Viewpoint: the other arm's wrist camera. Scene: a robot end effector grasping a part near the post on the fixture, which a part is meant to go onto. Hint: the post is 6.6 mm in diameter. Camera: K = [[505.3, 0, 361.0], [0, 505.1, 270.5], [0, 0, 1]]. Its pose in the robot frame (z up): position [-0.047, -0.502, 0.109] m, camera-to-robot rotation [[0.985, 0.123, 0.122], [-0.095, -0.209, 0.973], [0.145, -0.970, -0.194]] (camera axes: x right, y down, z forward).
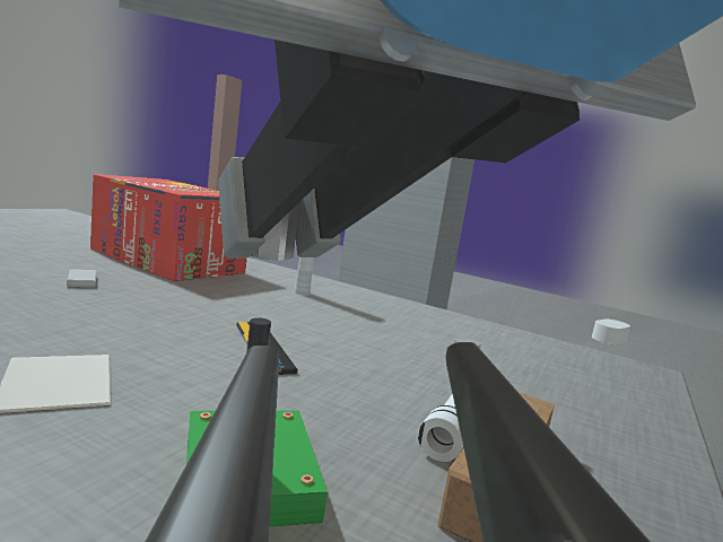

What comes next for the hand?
Tilt the part's top 2° to the near side, pivoting on its leading end. Shift the part 7.6 mm to the near side. Then slide it straight on.

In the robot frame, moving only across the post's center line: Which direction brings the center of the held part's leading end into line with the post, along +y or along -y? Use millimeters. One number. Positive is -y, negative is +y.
7.6

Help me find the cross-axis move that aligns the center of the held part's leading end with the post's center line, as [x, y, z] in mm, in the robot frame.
[0.3, -7.6, 0.0]

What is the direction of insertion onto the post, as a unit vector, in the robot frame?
[0.00, 0.00, -1.00]

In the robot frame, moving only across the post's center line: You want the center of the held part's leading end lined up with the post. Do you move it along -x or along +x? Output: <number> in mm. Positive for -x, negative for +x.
-0.3

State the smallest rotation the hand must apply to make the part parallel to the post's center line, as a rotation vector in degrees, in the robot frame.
[2, 0, 0]
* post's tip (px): (260, 321)
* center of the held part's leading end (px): (268, 256)
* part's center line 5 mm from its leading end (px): (270, 240)
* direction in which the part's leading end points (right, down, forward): [-0.14, 0.98, 0.16]
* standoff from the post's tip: 19.1 mm
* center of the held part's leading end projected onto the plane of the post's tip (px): (262, 313)
